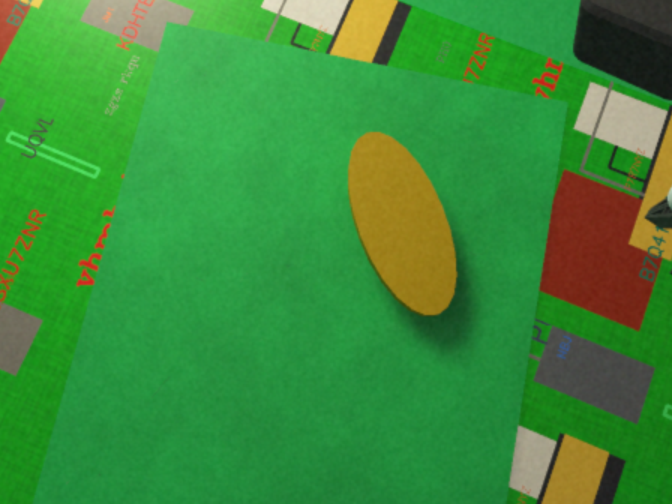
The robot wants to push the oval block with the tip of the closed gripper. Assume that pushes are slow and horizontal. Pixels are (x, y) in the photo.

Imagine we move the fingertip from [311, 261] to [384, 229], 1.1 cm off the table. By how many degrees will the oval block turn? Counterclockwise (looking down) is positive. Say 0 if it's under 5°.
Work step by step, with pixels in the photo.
In the photo, it goes mostly right.
The center of mass is at [400, 223].
The push's line passes through the center of mass.
Pushing right, through the center of mass, slides it with almost no turn.
Answer: 0
